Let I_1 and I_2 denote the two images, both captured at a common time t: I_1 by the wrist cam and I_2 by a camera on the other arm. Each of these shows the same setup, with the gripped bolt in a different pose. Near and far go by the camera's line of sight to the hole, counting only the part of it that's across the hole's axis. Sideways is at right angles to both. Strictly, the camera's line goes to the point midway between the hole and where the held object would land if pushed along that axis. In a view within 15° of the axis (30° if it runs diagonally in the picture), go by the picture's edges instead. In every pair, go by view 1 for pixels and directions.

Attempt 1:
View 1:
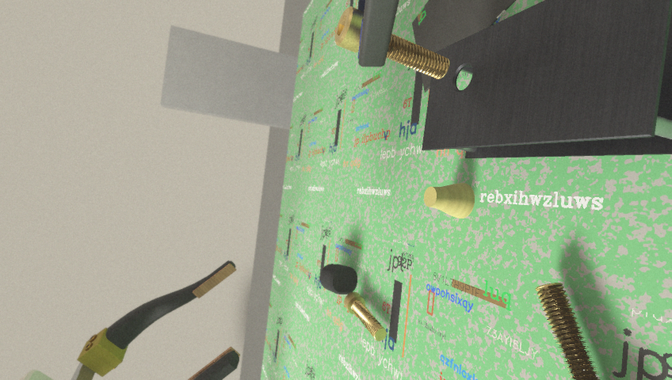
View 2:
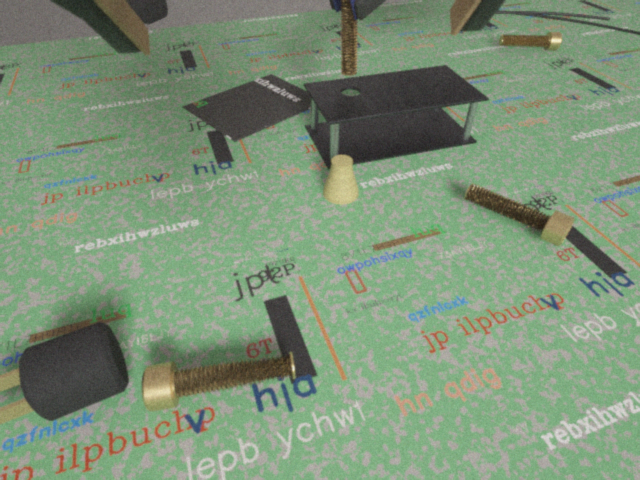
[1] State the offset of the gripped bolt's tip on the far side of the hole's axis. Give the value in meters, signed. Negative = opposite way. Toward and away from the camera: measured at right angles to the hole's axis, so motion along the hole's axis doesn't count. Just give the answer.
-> +0.0017

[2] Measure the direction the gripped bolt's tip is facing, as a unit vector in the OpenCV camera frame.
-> [0.91, 0.23, 0.35]

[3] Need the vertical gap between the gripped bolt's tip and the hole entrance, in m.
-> 0.0103 m

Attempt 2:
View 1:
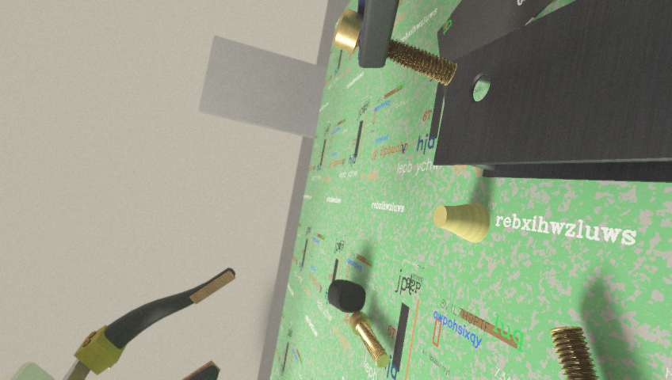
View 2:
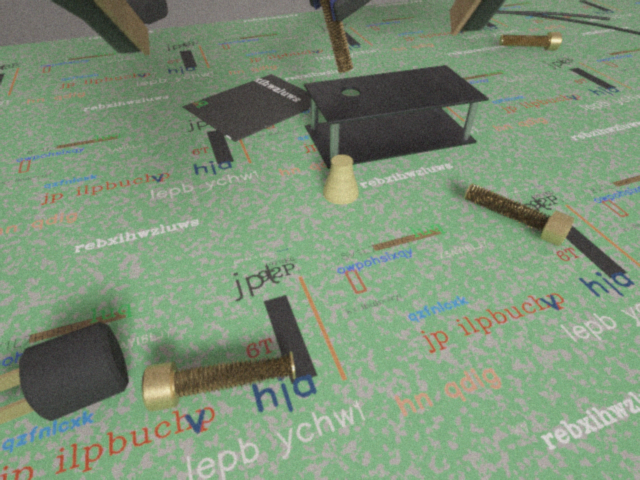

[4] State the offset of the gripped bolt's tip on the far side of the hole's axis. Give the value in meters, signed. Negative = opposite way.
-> +0.0038

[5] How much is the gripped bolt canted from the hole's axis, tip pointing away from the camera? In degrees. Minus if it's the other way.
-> -17

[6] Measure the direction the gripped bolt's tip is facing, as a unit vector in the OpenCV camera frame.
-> [0.92, 0.38, 0.03]

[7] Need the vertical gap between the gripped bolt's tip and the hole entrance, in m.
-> 0.0122 m

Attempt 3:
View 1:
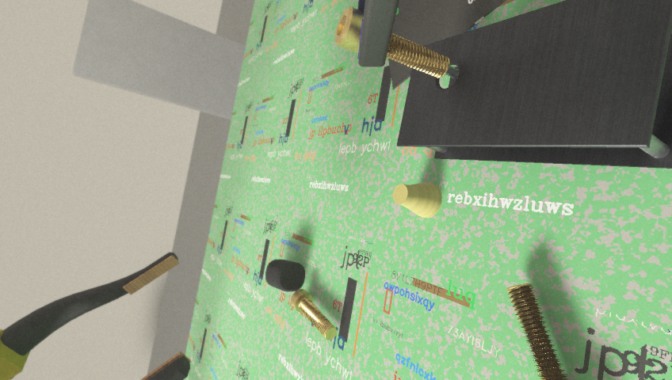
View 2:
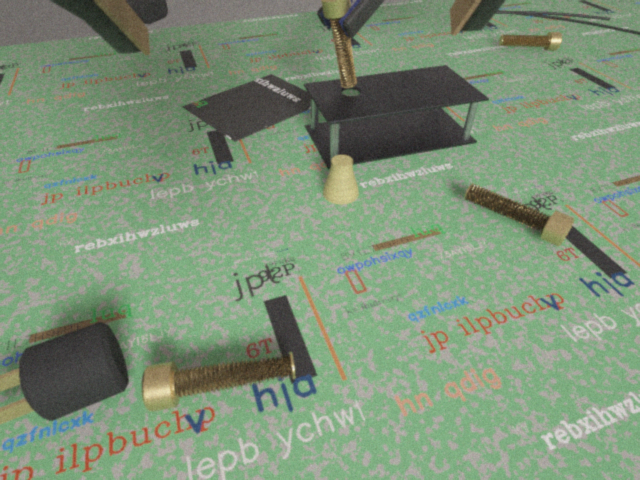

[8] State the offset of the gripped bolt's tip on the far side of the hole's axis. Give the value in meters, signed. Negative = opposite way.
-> +0.0016

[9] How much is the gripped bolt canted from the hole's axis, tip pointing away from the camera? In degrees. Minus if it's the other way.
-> -11

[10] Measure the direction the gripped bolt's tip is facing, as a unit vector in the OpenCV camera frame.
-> [0.91, 0.22, 0.36]

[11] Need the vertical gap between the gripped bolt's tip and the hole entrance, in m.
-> 0.0032 m

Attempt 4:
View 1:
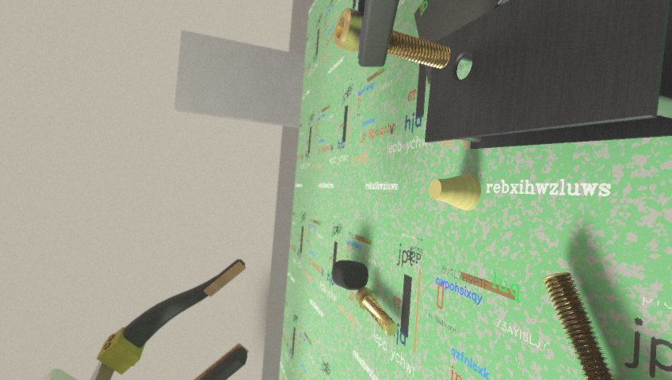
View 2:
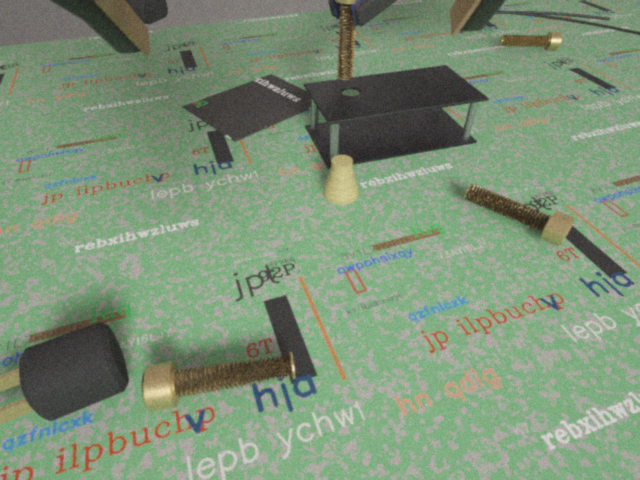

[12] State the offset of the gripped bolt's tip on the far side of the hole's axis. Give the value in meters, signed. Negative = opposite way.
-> +0.0043

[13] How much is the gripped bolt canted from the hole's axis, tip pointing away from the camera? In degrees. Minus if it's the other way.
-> +1

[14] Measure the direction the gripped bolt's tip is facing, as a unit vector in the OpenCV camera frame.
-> [0.93, 0.12, 0.35]

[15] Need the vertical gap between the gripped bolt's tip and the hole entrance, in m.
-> 0.0076 m

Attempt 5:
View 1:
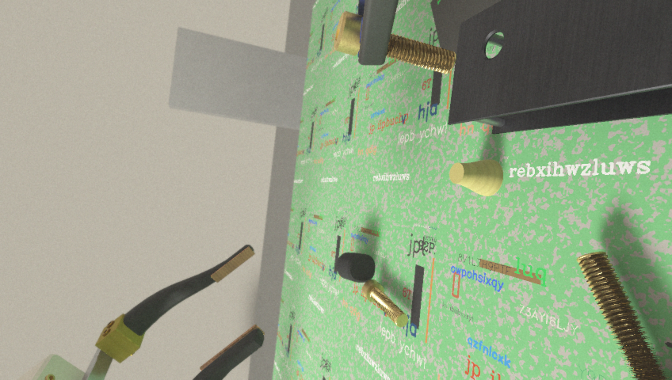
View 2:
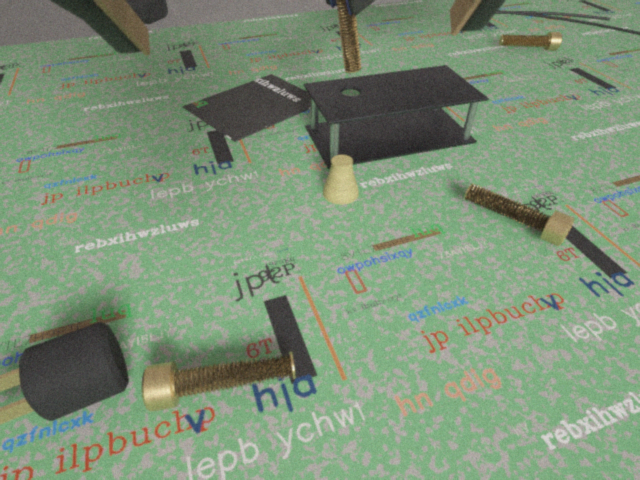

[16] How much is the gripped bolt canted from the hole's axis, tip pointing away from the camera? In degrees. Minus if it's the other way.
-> -9

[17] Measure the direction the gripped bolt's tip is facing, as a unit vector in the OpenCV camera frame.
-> [0.96, 0.19, 0.20]

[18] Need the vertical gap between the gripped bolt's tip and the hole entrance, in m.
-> 0.0180 m

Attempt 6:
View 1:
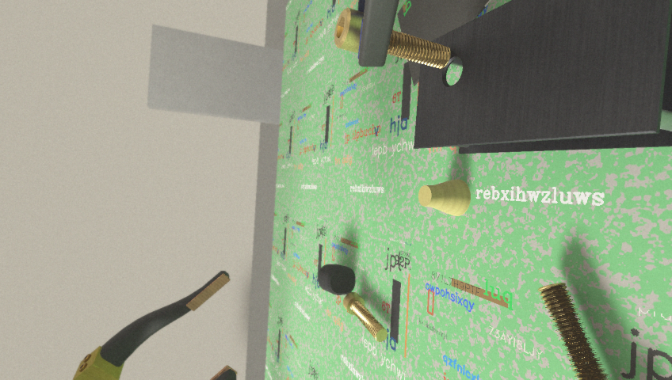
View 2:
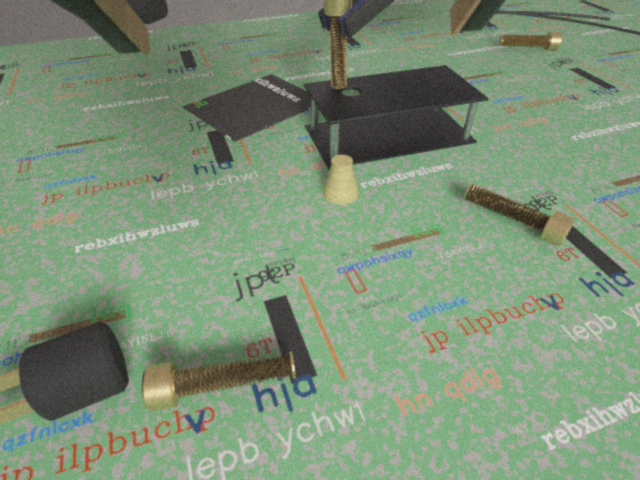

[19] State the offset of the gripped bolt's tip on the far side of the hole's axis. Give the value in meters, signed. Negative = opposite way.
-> +0.0077

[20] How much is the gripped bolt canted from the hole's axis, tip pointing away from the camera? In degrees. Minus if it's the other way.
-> -3

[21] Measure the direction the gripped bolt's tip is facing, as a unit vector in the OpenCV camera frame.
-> [0.93, 0.12, 0.35]

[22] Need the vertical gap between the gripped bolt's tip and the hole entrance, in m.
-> 0.0006 m
